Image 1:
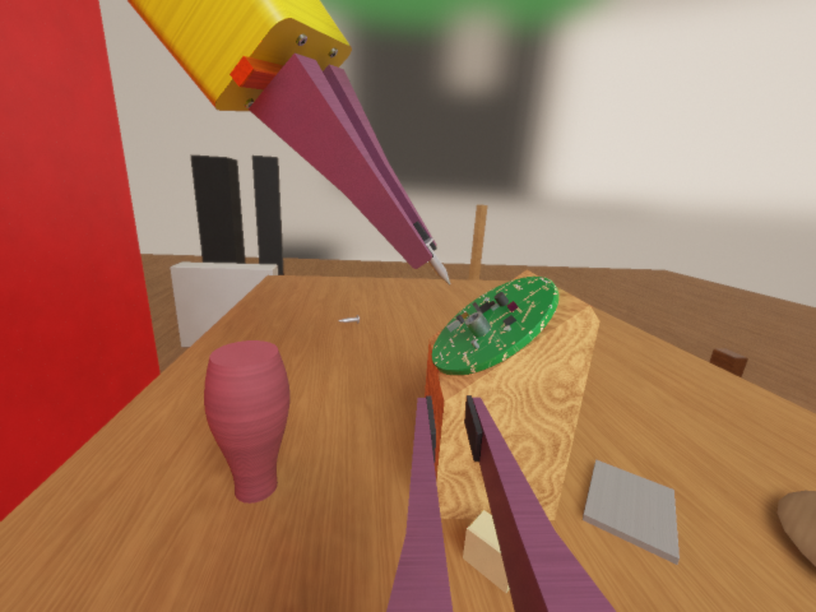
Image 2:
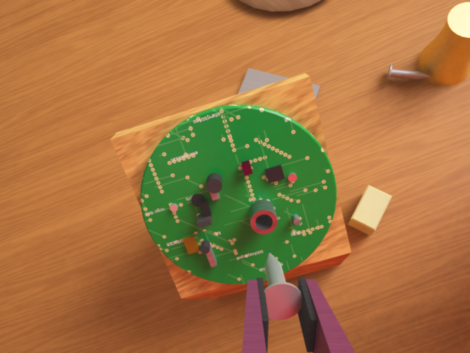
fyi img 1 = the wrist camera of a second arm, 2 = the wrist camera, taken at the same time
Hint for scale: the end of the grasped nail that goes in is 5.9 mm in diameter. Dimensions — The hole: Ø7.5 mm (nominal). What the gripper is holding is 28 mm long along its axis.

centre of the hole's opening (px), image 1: (473, 317)
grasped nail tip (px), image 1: (449, 284)
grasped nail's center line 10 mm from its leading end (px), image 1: (440, 270)
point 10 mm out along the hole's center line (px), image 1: (463, 305)
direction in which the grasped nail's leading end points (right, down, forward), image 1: [0.57, 0.77, 0.29]
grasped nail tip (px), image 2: (269, 253)
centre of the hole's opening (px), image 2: (264, 222)
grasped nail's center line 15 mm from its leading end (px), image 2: (275, 277)
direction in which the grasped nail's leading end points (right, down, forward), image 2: [-0.04, -0.33, 0.94]
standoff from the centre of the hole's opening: 25.2 mm
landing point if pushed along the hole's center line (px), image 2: (263, 221)
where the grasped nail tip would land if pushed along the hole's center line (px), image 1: (474, 317)

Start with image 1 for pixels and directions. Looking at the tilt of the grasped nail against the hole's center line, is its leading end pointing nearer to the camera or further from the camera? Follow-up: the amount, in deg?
2 degrees further
